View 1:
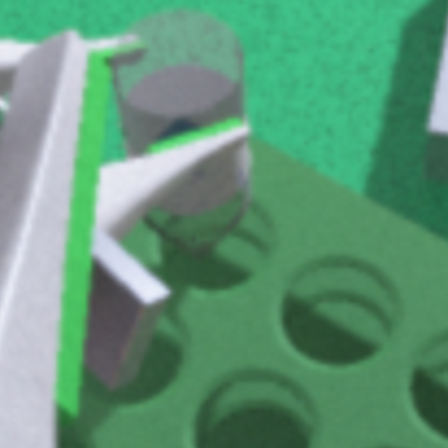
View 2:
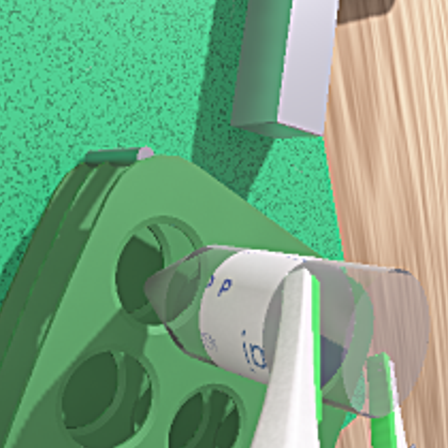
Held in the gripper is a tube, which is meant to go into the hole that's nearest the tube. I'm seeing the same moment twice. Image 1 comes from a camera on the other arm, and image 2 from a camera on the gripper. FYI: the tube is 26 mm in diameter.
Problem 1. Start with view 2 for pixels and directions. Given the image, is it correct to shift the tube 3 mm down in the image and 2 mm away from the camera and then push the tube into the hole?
No. That move goes the wrong way. Shift the tube 3 mm up in the image and 2 mm away from the camera. Then guide it straight in.
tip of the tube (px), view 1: (199, 246)
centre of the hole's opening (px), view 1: (213, 240)
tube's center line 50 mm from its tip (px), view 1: (184, 122)
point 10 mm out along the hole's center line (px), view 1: (211, 218)
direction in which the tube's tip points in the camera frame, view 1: [0.01, 0.59, 0.81]
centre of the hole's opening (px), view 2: (162, 275)
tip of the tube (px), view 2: (154, 287)
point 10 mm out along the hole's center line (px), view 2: (185, 281)
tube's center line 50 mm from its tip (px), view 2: (301, 324)
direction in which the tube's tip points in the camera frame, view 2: [-0.75, -0.05, 0.65]
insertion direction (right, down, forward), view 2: [-0.75, -0.05, 0.65]
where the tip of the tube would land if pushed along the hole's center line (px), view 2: (152, 287)
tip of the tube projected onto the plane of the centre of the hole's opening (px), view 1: (199, 248)
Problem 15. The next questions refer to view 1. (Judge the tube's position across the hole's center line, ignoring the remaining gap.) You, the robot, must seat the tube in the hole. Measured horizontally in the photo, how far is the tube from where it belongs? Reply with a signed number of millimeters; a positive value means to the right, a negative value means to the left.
-4 mm
